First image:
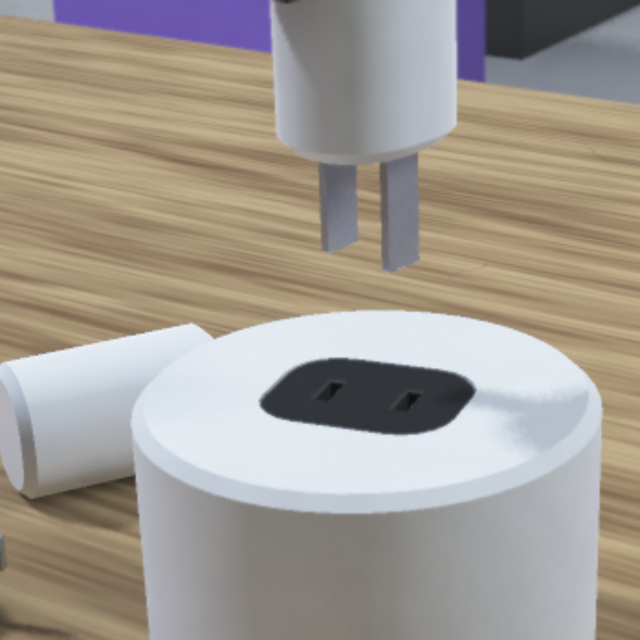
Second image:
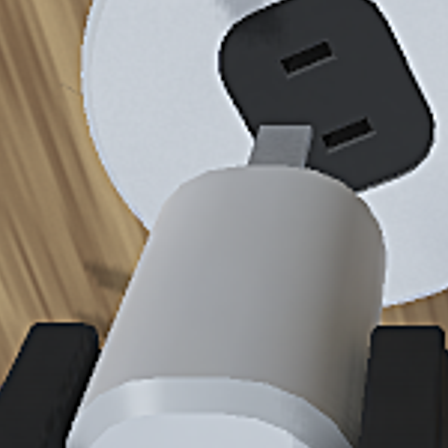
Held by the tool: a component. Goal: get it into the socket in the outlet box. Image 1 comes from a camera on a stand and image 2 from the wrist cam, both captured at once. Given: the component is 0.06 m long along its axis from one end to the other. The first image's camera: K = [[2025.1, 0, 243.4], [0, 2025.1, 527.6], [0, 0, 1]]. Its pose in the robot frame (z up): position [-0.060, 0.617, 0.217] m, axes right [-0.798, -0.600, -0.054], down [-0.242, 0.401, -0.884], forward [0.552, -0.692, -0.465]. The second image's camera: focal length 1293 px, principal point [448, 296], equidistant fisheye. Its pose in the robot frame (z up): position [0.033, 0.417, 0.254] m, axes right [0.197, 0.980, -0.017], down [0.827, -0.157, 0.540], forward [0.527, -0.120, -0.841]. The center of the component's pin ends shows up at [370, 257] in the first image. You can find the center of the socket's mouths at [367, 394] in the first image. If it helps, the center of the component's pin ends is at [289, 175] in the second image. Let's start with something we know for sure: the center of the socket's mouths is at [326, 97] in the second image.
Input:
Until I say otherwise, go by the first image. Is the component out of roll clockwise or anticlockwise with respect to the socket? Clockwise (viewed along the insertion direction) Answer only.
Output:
clockwise
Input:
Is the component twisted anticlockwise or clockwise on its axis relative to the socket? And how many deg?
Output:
clockwise, 24°
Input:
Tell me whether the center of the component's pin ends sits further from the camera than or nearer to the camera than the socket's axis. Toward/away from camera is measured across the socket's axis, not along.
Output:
further
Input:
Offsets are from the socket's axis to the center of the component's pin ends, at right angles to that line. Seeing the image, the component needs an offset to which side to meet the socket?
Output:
The left
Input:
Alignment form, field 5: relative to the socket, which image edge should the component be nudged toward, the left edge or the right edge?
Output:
Left edge
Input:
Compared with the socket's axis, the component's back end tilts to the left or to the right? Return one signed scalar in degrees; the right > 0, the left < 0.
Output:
0
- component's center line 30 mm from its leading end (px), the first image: [364, 57]
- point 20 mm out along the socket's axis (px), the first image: [364, 270]
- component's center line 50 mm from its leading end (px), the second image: [225, 424]
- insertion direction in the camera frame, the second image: [0.02, -0.54, 0.84]
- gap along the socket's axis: 21.0 mm
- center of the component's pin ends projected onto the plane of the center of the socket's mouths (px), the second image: [308, 106]
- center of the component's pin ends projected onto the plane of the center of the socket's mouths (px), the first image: [373, 387]
